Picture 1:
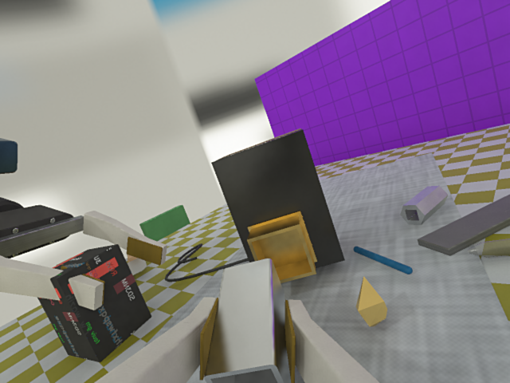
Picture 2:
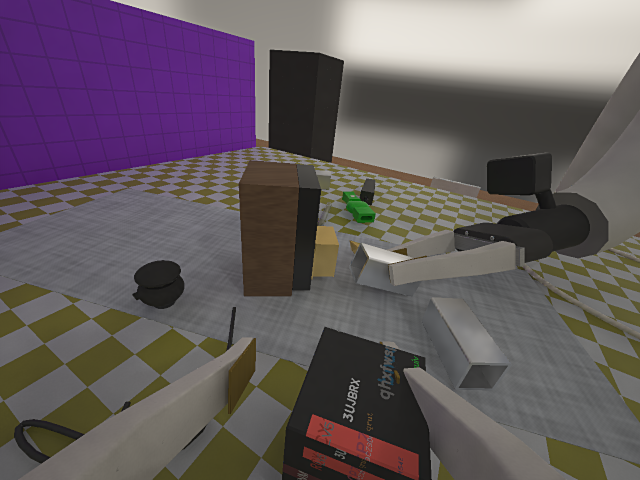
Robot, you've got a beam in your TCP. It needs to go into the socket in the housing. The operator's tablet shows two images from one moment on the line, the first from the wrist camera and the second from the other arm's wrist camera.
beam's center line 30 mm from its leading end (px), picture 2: (385, 269)
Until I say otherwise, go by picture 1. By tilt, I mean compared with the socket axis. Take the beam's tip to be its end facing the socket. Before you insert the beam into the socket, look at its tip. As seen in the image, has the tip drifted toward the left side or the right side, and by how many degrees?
The left side, 7 degrees
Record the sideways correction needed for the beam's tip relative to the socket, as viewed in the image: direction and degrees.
Right, 7°
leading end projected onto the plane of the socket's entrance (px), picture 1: (258, 265)
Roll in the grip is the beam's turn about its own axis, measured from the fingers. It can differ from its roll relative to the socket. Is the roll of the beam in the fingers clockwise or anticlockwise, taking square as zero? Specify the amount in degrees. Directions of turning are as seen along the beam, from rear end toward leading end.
anticlockwise, 18°
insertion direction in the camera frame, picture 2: [-0.99, -0.04, -0.14]
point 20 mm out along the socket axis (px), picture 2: (353, 251)
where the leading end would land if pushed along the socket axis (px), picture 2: (336, 261)
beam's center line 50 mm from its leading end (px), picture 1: (251, 363)
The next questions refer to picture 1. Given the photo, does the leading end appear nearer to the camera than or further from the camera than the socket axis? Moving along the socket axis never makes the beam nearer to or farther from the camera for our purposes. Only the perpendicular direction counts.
further
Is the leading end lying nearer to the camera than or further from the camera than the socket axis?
further
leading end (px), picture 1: (254, 282)
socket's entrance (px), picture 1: (281, 256)
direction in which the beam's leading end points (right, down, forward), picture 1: [0.03, -0.45, 0.89]
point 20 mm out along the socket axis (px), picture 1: (280, 271)
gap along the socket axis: 21.8 mm
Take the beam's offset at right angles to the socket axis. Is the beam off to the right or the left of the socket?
It's off to the left.
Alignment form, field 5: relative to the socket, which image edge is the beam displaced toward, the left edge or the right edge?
Left edge
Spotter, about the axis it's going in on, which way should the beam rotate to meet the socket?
Counterclockwise
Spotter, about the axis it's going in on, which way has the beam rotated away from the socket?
Clockwise
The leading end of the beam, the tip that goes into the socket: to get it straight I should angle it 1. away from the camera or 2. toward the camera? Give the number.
1
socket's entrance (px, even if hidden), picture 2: (333, 251)
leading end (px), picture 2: (358, 262)
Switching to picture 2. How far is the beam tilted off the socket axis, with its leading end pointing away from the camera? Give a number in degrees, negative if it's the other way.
-8
